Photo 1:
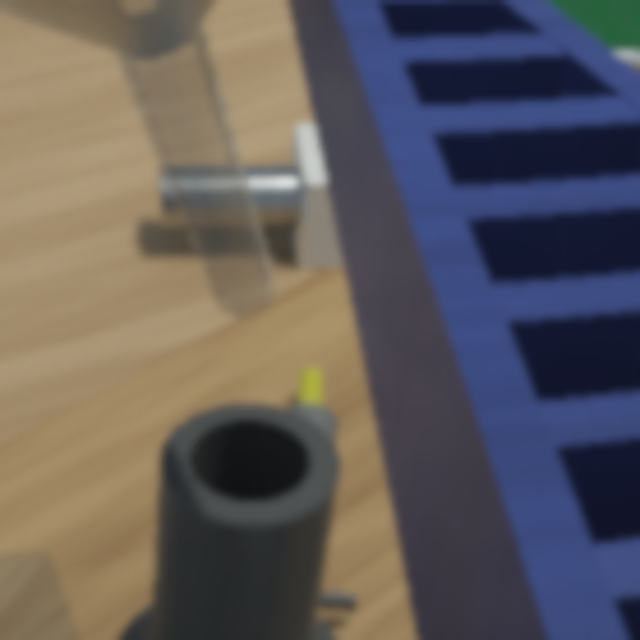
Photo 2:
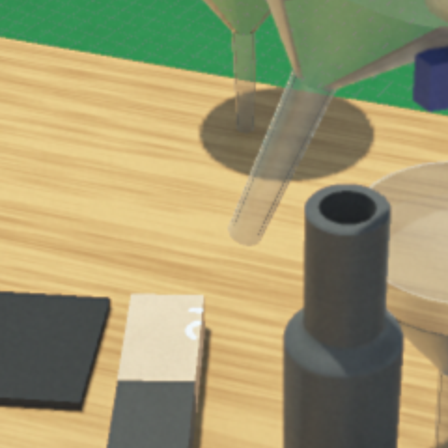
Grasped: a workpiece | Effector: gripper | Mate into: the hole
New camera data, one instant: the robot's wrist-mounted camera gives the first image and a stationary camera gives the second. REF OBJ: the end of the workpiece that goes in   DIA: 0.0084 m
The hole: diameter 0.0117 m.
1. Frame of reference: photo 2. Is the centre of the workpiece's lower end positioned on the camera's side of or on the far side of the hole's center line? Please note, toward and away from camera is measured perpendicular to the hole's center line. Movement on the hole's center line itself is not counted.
Camera's side
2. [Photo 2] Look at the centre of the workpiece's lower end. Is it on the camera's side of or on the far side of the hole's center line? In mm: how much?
12 mm to the camera's side
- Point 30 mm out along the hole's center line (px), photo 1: [271, 215]
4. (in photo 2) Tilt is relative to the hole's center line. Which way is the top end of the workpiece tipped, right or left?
It's tipped right.
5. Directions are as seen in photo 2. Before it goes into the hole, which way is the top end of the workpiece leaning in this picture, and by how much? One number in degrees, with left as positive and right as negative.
-19.2°
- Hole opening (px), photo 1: [250, 459]
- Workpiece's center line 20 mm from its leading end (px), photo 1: [205, 174]
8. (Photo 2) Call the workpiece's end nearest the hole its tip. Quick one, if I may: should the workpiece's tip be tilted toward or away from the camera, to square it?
Toward
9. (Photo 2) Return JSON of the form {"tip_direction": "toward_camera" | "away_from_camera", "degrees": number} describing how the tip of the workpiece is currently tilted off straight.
{"tip_direction": "away_from_camera", "degrees": 6.3}
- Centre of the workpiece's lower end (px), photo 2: [244, 233]
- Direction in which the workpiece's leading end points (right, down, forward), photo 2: [-0.35, 0.67, 0.66]
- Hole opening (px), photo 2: [347, 207]
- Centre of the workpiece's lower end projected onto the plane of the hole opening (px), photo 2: [244, 243]
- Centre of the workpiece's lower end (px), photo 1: [245, 291]
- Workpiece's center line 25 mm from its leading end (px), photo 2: [287, 139]
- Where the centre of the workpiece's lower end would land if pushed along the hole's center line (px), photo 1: [244, 309]
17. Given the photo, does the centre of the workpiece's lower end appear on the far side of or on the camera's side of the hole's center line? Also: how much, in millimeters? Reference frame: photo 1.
23 mm to the far side
